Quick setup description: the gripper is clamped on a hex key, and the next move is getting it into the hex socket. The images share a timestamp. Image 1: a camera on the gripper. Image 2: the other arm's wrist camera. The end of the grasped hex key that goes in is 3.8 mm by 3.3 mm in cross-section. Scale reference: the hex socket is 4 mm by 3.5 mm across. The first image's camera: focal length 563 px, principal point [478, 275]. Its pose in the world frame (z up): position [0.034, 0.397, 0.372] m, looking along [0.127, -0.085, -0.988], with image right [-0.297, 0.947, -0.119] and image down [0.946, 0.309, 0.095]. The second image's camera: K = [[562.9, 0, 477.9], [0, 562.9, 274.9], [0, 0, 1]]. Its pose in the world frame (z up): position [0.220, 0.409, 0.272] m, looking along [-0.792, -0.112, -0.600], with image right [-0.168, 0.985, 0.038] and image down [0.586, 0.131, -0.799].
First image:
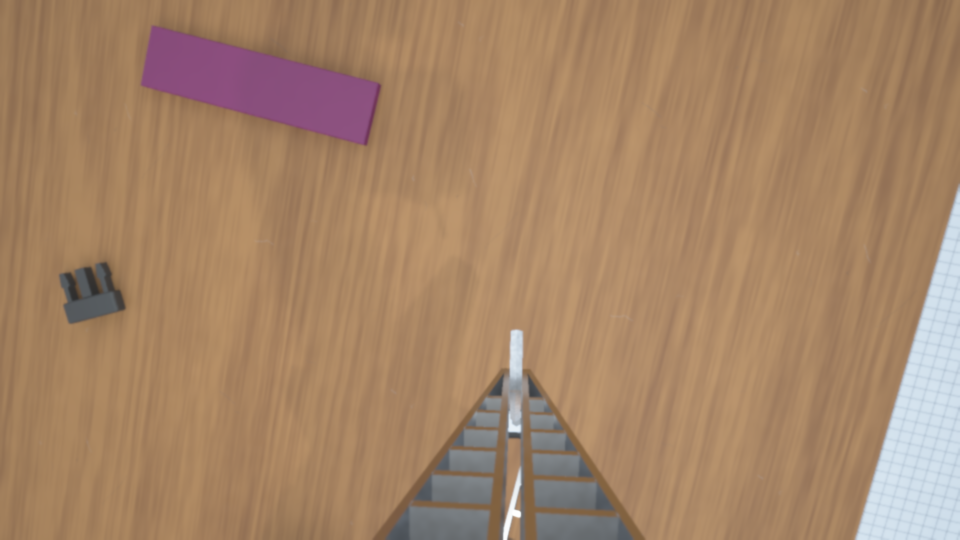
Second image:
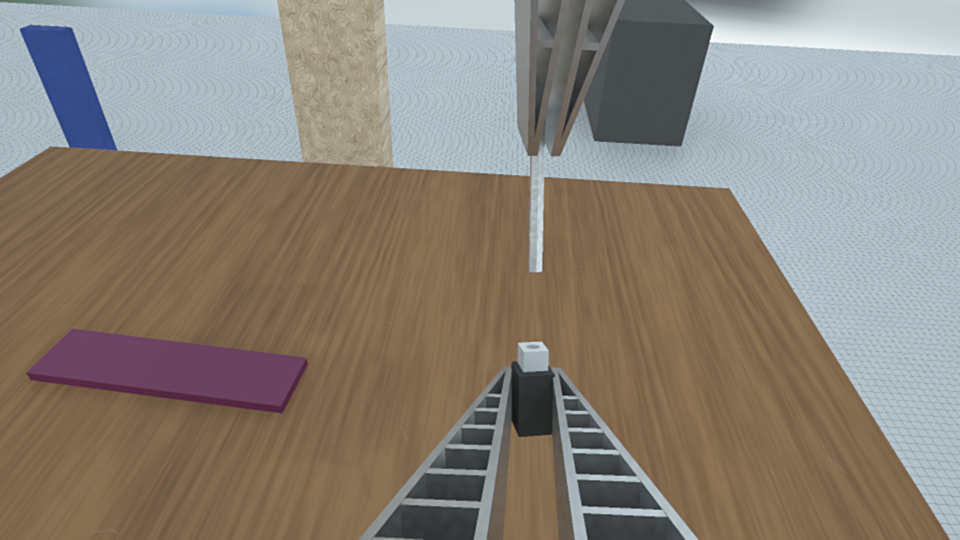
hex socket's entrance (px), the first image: [516, 421]
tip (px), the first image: [514, 416]
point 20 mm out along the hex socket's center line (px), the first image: [514, 416]
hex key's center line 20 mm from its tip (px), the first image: [515, 403]
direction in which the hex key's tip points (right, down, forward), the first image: [0.05, 0.43, 0.90]
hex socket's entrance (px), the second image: [533, 346]
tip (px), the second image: [534, 272]
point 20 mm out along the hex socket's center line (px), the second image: [534, 274]
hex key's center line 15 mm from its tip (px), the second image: [535, 214]
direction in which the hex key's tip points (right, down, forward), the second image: [-0.01, 0.99, 0.10]
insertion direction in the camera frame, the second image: [0.00, 0.98, 0.22]
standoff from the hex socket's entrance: 20.6 mm
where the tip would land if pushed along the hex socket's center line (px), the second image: [533, 346]
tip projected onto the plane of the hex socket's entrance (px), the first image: [516, 421]

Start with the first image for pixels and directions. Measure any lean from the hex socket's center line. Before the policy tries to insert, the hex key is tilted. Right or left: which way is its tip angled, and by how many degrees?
Left, 2.0 degrees

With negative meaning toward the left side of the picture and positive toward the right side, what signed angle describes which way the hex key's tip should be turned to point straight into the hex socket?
+2.0°

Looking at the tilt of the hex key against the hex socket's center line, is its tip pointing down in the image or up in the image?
down

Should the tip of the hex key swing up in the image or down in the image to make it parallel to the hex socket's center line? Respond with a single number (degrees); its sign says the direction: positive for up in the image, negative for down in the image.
6.4
